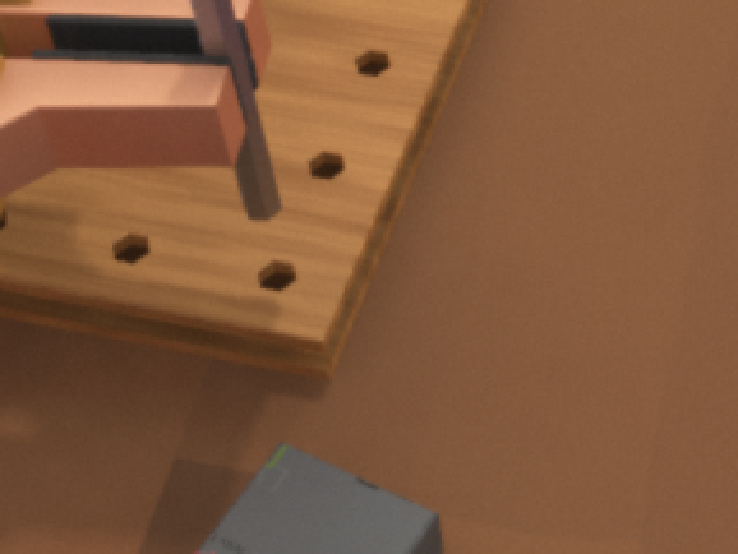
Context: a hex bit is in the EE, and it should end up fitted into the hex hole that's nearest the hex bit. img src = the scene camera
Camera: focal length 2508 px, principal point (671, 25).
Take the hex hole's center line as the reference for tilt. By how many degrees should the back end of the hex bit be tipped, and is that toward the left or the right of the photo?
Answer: 2°, toward the right.
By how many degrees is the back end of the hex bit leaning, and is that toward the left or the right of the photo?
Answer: 2°, toward the left.
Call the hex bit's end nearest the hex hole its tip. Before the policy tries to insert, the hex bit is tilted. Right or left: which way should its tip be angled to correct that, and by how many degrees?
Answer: Left, 2 degrees
